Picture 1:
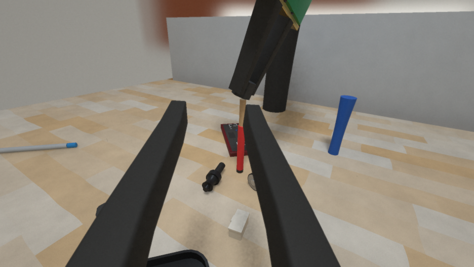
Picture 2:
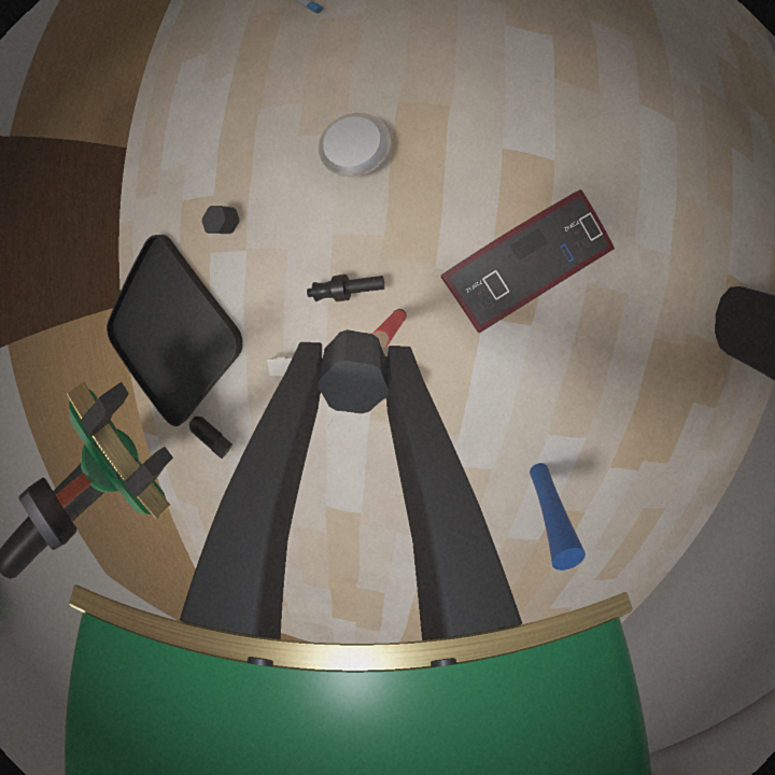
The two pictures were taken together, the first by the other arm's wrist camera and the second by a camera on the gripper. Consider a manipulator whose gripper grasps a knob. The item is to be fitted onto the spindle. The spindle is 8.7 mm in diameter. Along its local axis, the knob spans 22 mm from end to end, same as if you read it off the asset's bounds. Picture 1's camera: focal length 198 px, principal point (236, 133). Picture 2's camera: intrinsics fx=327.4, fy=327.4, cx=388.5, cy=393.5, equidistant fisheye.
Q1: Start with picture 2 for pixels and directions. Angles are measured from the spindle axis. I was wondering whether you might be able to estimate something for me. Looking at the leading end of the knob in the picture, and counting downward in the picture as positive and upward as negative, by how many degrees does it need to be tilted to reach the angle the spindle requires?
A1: +18°
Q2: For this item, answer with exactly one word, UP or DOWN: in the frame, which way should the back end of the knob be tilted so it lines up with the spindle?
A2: UP
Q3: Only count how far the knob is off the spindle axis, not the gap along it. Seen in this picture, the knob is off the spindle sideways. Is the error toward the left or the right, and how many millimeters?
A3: Toward the left, 3.1 mm
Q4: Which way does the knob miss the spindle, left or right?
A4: left
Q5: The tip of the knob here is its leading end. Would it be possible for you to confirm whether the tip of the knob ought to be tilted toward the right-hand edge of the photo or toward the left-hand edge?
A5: It ought to be tilted toward the right-hand edge.
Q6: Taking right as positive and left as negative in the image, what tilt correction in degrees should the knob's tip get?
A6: 12°
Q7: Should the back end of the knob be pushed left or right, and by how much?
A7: Left, 12°
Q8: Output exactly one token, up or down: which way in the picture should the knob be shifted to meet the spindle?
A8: down
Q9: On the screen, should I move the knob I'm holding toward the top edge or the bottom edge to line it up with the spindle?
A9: bottom
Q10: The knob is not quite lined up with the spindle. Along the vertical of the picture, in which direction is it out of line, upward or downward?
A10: Upward
